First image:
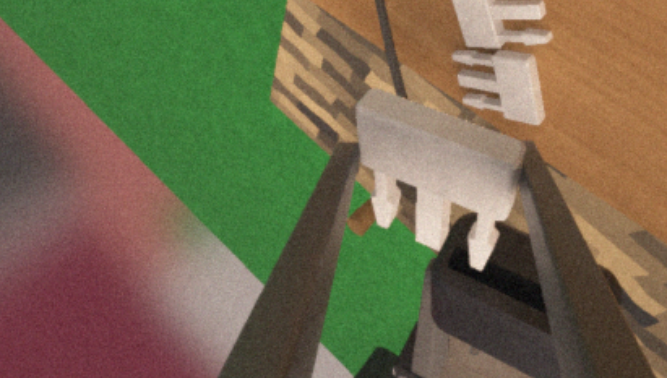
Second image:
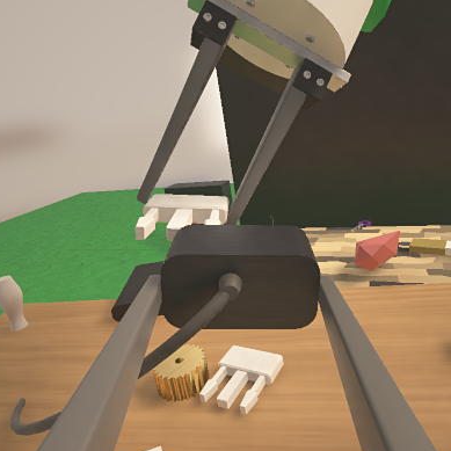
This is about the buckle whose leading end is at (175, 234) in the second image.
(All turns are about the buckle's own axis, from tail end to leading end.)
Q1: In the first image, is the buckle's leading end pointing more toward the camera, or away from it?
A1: away
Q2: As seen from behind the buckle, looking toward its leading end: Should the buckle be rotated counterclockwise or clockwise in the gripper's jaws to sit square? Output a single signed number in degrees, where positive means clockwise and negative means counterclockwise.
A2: -25
